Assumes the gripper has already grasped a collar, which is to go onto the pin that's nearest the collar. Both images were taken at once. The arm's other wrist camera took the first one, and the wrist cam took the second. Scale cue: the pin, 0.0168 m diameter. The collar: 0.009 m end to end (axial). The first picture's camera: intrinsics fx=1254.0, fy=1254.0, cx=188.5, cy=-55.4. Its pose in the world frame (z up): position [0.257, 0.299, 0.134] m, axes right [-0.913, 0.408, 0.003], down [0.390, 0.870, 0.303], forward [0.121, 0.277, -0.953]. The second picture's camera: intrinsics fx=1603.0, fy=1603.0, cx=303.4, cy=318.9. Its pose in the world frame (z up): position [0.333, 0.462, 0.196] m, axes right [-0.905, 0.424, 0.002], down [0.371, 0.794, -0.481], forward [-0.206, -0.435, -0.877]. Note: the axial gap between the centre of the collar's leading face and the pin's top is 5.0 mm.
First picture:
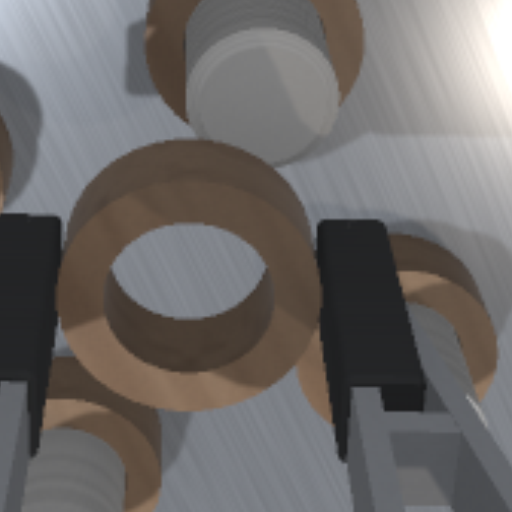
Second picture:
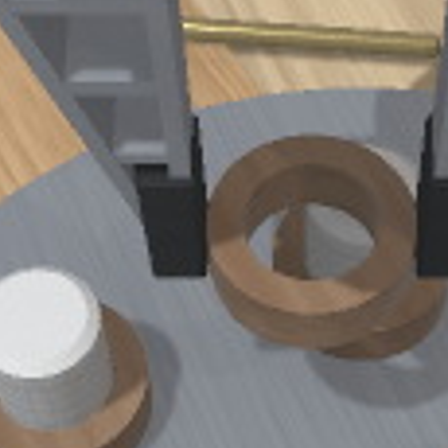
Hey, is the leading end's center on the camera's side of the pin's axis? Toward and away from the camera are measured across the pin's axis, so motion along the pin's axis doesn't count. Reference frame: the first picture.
no
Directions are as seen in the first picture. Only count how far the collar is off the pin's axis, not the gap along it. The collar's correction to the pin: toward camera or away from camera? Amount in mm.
Toward camera, 14.0 mm.
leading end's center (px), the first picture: (188, 249)
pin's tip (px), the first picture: (263, 106)
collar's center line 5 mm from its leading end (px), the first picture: (188, 275)
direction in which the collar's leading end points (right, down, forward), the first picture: [0.00, -0.30, 0.95]
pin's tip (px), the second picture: (367, 187)
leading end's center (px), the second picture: (311, 260)
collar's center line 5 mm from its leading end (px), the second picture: (311, 240)
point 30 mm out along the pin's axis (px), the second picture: (376, 51)
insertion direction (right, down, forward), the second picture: [0.00, 0.48, 0.88]
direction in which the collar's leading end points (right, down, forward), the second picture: [0.00, 0.48, 0.88]
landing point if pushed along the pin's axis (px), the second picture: (311, 279)
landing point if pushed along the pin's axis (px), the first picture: (188, 225)
